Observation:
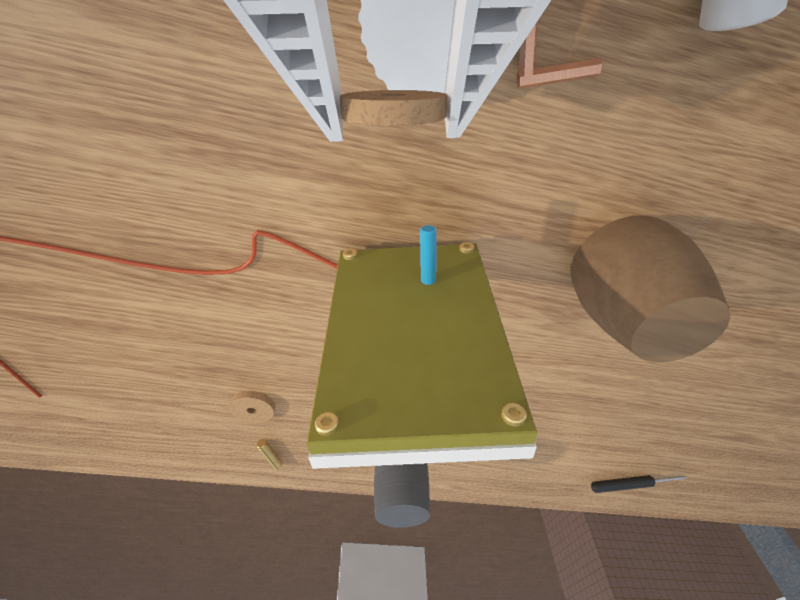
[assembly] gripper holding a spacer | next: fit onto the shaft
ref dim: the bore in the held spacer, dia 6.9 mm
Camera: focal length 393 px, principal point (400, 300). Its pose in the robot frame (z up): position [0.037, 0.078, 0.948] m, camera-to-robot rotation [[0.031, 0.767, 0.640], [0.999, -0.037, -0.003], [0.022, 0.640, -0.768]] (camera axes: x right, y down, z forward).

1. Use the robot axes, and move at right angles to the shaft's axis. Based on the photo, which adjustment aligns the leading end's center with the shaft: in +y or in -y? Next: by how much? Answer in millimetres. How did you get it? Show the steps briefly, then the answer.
Move right ≈ 10.1 mm, along [-0.02, 1.00, 0.04]
Move away from the camera ≈ 13.9 mm, along [0.00, 0.04, -1.00]
y: 10.1 × 1.0 + 13.9 × 0.04 = 10.7 mm
Answer: +y, 10.7 mm
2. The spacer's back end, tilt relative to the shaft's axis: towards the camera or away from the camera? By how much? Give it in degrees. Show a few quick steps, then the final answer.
If it were straight, the spacer would be seen about 75° from end-on
It's seen about 82° from end-on
Its back end leans 82 - 75 = 7° away from the camera, so its leading end points towards the camera
Answer: away, 7°
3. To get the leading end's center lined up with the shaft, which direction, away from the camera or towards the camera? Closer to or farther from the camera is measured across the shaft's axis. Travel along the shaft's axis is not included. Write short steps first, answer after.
Leading end at (394, 117), shaft at (428, 228)
Gap along the axis ≈ 44.3 mm
Pushed straight on, it lands at (401, 248)
Its miss has a component of 19.5 px towards the camera
Scale that way ≈ 1.4 px/mm
Offset = 19.5 / 1.4 = 13.9 mm
Answer: away
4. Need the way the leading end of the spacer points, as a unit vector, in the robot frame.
[0.99, -0.03, 0.13]
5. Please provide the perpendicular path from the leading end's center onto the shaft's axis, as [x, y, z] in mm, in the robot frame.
[-0.2, 10.6, -13.5]
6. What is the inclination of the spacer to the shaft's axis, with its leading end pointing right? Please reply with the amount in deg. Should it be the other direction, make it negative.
-2
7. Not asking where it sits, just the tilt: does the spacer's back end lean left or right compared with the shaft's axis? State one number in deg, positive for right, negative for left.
+2
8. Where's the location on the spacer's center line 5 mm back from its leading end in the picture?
(393, 97)
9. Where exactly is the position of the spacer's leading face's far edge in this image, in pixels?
(395, 110)
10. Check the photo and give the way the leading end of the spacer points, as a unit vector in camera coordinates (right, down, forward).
[0.01, 0.84, 0.54]
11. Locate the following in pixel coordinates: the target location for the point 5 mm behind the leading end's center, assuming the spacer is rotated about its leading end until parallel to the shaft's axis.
(392, 98)
